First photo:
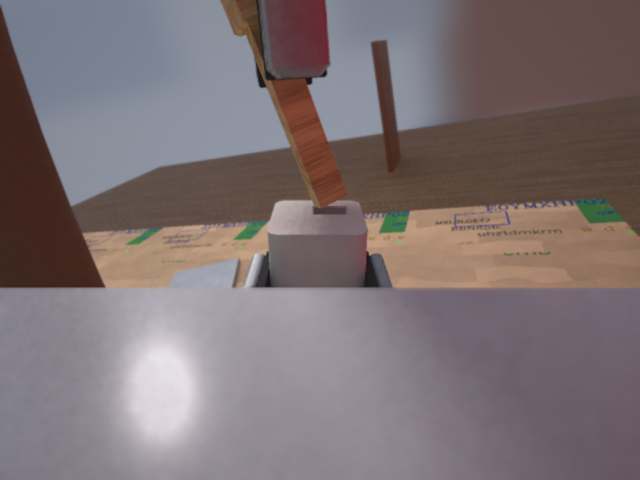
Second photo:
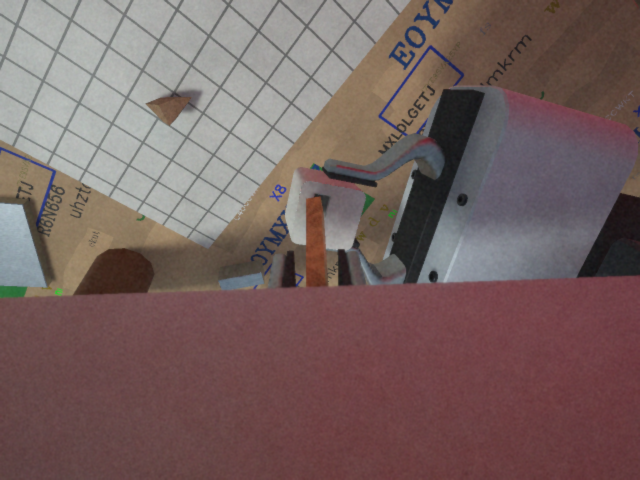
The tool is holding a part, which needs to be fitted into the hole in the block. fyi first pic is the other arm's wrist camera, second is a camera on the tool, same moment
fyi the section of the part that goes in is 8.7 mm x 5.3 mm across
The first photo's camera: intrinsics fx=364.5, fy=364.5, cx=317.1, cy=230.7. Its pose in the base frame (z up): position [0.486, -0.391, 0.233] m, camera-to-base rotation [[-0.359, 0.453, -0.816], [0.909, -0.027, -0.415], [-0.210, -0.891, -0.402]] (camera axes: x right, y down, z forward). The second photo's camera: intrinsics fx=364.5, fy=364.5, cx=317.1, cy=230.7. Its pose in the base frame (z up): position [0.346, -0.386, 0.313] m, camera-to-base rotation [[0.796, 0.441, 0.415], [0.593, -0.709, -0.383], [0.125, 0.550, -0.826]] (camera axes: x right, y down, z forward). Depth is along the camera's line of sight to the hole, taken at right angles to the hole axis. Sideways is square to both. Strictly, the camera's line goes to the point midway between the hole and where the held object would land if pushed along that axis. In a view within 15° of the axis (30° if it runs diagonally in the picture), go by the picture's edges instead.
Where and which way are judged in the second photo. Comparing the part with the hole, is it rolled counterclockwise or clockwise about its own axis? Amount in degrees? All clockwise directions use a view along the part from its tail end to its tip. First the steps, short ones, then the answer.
Across its tip, its midline runs from (307, 208) to (322, 206)
Matched to the hole, that would run from (307, 205) to (322, 208)
So it's rolled about 24° counterclockwise
So: Counterclockwise, 24 degrees
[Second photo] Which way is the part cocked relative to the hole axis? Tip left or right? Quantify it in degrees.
Right, 16 degrees
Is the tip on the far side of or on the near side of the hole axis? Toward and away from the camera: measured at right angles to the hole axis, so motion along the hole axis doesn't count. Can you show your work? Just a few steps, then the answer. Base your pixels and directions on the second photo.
The second photo: tip at (315, 207), hole at (319, 206)
The first photo: tip at (330, 200), hole at (329, 210)
Let g be the gap along the axis, d the offset away from the second photo's camera, and s the offset to the right in the second photo
s ≈ -1.5 mm
In the second photo it looks -0.8 mm out along the axis: 0.35 g + 0.94 d + 0.01 s = -0.8
In the first photo it looks 2.6 mm out along the axis: 0.94 g - 0.24 d - 0.26 s = 2.6
Solving: g = 2.0 mm, d = -1.6 mm
So: Near side
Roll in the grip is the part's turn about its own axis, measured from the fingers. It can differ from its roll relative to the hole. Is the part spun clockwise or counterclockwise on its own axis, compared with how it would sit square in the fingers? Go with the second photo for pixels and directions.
Counterclockwise
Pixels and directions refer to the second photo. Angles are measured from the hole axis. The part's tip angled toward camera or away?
toward
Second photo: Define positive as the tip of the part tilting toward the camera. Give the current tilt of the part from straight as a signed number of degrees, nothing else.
14
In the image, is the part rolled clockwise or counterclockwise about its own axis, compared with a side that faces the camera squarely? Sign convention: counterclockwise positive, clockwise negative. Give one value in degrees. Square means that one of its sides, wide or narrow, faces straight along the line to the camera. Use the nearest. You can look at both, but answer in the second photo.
7
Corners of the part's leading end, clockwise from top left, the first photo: (314, 206), (339, 193), (347, 195), (321, 208)
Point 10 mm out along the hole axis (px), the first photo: (330, 175)
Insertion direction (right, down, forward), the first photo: [0.00, 0.91, 0.41]
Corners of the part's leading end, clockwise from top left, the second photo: (305, 198), (320, 196), (323, 215), (309, 217)
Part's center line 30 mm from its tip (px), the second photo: (317, 267)
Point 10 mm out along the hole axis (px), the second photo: (324, 215)
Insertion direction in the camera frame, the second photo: [-0.17, -0.36, 0.92]
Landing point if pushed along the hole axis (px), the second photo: (314, 205)
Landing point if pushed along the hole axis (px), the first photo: (330, 207)
